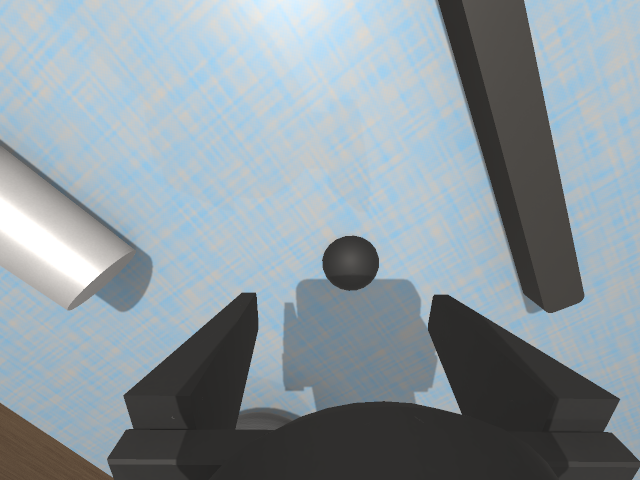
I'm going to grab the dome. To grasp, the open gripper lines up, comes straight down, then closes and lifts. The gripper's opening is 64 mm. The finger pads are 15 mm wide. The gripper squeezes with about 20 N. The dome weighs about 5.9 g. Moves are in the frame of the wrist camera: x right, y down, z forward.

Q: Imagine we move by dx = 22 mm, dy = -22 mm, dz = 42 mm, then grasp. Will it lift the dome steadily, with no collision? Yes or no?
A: No
